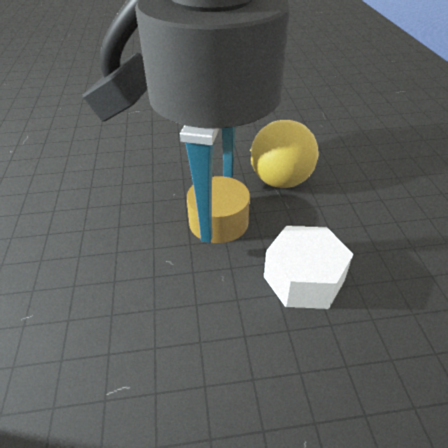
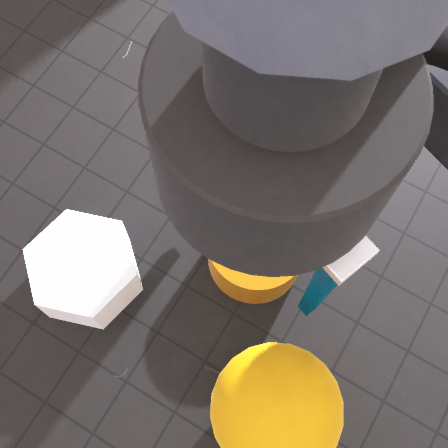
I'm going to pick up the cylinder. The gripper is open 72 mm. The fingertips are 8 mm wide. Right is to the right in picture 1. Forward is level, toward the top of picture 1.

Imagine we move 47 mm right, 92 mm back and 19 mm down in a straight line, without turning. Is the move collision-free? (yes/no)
no
